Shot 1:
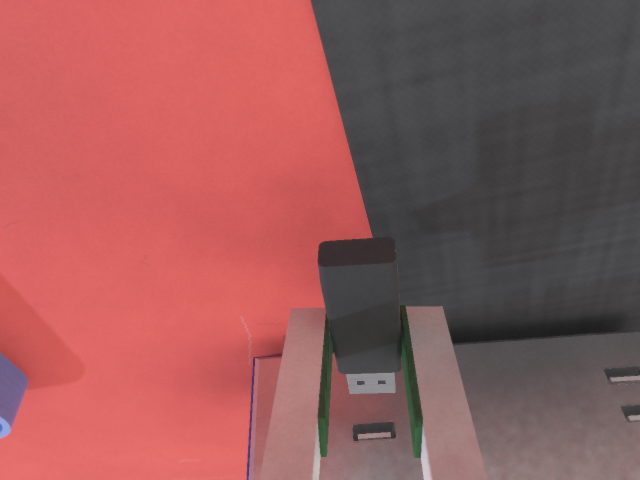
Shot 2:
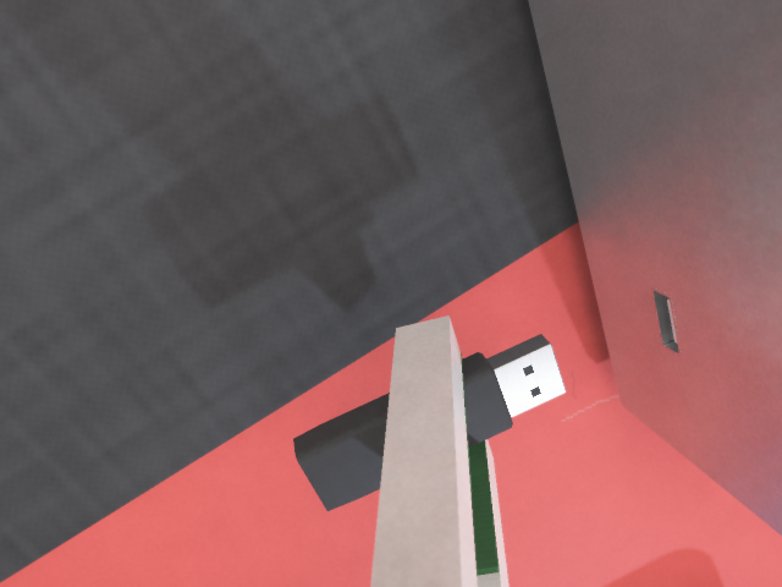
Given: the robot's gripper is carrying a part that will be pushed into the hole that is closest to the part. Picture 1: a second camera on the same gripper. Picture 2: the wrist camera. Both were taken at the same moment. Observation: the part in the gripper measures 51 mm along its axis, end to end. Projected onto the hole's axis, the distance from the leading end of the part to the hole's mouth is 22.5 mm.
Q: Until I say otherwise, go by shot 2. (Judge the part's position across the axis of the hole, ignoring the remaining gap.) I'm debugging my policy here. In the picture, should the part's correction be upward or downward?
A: Downward
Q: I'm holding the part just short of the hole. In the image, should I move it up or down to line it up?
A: down
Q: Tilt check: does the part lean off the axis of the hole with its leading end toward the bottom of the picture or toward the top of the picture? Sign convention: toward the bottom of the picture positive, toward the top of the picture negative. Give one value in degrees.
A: -1
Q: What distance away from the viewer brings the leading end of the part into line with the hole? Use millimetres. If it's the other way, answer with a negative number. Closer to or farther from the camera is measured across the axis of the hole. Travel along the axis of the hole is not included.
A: -2.5
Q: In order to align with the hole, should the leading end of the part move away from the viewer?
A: No
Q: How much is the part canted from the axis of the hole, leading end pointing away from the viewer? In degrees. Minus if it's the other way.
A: -4
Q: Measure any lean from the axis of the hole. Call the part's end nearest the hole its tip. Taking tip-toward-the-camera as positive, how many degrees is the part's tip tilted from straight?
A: 4 degrees
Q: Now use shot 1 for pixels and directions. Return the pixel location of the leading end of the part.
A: [372, 386]
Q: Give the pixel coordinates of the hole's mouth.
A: [373, 431]
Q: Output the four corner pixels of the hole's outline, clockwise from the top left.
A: [352, 424], [394, 421], [396, 438], [353, 441]
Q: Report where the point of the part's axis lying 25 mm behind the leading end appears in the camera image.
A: [365, 330]
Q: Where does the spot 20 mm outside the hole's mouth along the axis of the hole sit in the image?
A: [374, 400]
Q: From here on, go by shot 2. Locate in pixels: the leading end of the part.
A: [554, 362]
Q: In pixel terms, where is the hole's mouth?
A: [666, 322]
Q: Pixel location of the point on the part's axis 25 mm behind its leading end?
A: [435, 417]
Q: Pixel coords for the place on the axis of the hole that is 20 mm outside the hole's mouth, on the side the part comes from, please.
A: [573, 363]
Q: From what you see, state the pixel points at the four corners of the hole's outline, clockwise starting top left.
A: [652, 289], [669, 297], [679, 354], [663, 344]
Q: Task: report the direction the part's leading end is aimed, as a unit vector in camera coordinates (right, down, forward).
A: [0.91, -0.41, 0.03]
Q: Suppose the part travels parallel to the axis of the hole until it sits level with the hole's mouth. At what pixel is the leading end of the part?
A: [656, 317]
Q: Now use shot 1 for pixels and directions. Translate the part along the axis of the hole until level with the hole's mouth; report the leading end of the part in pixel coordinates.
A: [372, 421]
